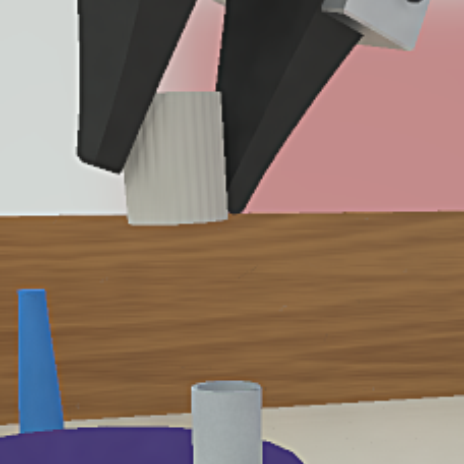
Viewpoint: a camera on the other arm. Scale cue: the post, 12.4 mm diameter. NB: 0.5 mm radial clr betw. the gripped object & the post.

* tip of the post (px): (226, 386)
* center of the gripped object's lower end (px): (178, 220)
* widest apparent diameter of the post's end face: 70 px
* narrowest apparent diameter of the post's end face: 12 px
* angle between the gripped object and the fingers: 21°
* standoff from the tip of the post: 28 mm
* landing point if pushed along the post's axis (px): (184, 384)
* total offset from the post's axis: 8 mm
